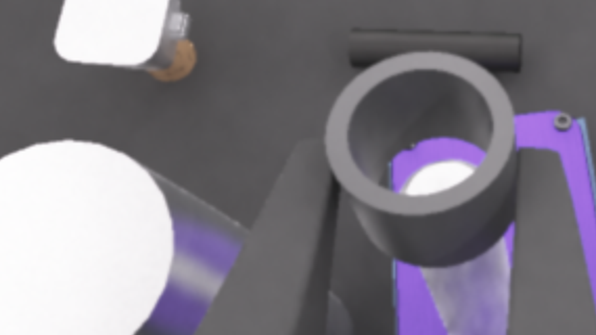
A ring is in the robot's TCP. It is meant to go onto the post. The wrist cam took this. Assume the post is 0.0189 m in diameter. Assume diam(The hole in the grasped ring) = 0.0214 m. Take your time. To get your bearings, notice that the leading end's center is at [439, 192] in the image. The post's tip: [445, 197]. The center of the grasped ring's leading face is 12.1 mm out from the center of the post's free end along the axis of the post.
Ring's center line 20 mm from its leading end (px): [421, 131]
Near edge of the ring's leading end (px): [461, 264]
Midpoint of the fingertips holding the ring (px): [431, 148]
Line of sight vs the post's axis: 30°
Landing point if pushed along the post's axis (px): [449, 225]
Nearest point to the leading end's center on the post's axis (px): [435, 163]

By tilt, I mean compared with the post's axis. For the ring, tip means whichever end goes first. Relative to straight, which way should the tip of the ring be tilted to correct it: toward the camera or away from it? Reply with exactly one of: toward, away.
toward

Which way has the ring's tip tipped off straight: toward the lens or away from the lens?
Away from the lens, by 3°.

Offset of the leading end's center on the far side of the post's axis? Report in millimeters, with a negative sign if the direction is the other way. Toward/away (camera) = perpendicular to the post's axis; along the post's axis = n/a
-5.8

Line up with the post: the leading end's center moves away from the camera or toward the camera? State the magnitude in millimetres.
Away, 5.8 mm
